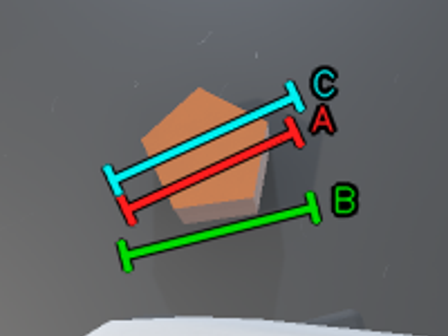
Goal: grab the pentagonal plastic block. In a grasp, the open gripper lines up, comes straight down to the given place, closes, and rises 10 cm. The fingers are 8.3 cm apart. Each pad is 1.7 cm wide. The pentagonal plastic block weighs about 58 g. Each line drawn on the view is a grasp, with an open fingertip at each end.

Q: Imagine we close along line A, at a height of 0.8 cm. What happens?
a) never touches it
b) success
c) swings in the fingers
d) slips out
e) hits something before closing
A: b
